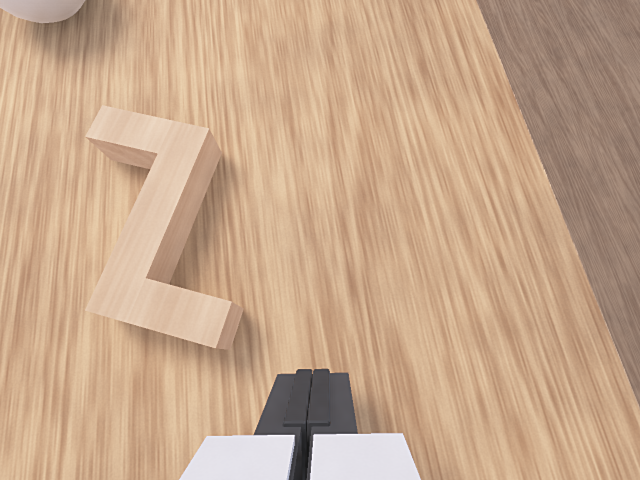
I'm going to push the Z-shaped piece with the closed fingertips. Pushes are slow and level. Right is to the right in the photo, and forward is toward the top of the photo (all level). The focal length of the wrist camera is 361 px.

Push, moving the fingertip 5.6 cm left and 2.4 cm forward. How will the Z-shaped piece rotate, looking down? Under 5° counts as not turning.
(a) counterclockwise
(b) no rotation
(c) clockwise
c
